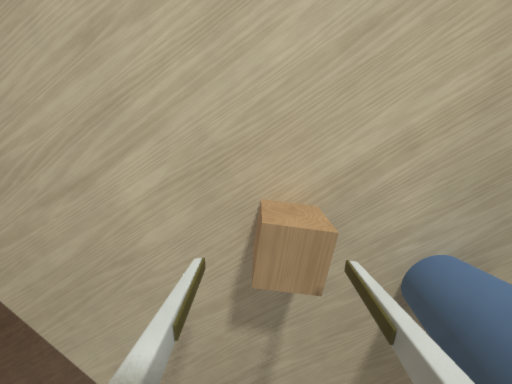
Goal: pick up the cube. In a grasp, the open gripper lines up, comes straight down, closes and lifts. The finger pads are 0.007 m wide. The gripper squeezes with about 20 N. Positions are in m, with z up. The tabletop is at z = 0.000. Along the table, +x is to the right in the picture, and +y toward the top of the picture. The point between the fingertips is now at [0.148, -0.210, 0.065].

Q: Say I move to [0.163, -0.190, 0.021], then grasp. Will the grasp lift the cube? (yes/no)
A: no

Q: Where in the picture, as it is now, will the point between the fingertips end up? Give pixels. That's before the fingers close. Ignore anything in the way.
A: [291, 202]

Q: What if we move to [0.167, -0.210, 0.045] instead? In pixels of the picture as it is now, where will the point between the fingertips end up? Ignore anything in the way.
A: [303, 244]

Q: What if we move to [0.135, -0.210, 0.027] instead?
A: [252, 231]
